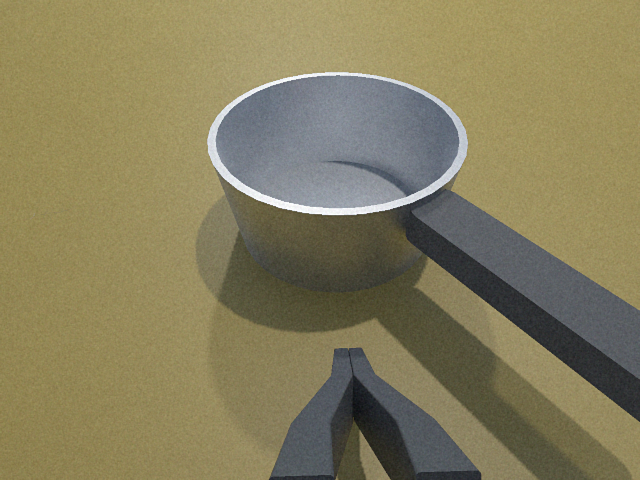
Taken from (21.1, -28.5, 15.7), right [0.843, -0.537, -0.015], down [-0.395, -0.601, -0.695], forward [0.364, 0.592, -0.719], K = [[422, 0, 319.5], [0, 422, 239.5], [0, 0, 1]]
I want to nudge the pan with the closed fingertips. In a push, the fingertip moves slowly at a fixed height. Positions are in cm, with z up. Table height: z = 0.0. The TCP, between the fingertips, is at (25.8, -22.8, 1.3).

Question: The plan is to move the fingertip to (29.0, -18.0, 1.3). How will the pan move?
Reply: It slides along with almost no turn.

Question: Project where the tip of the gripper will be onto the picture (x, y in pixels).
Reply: (345, 252)

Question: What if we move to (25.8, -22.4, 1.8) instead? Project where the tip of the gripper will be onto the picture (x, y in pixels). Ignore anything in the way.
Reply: (343, 355)

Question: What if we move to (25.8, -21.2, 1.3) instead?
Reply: (327, 337)

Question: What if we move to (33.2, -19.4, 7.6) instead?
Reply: (466, 114)

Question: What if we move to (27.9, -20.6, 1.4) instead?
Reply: (360, 301)

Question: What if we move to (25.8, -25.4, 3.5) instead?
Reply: (404, 405)

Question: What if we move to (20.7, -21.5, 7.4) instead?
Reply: (150, 314)
